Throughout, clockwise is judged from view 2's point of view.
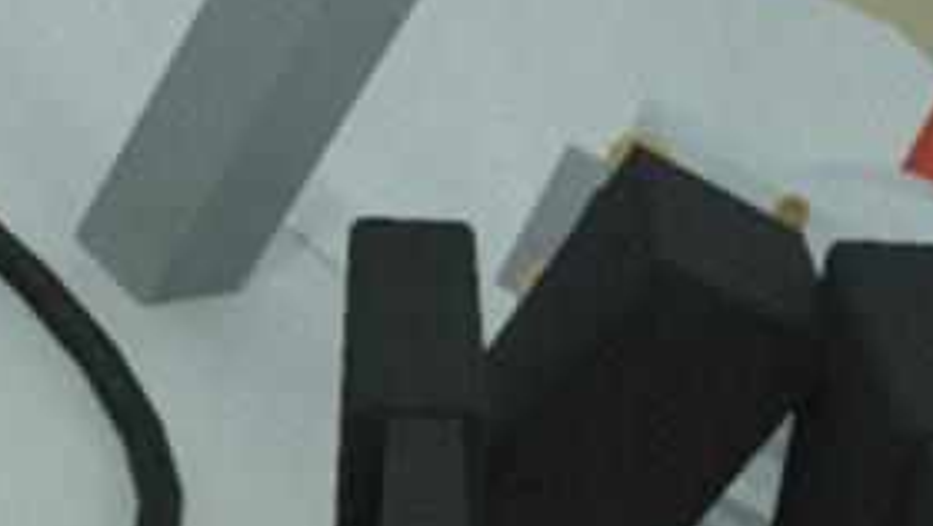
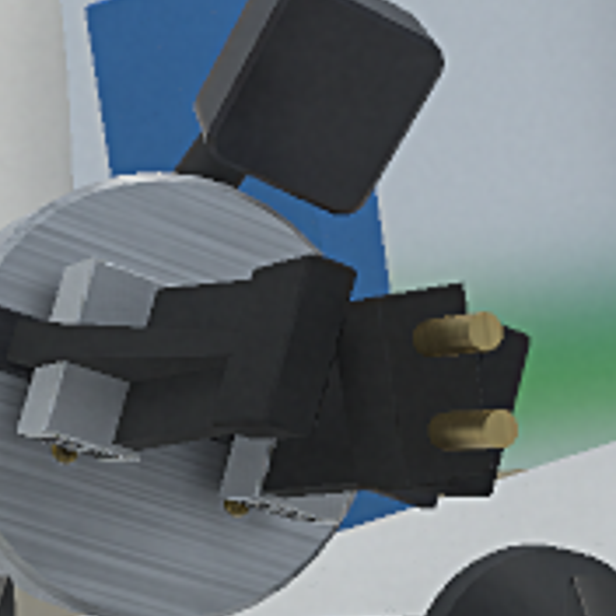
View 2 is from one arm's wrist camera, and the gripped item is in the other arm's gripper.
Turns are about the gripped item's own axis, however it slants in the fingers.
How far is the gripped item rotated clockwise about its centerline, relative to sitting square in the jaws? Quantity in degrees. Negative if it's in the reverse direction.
-27

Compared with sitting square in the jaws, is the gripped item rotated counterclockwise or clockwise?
Counterclockwise

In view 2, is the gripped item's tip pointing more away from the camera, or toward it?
Toward
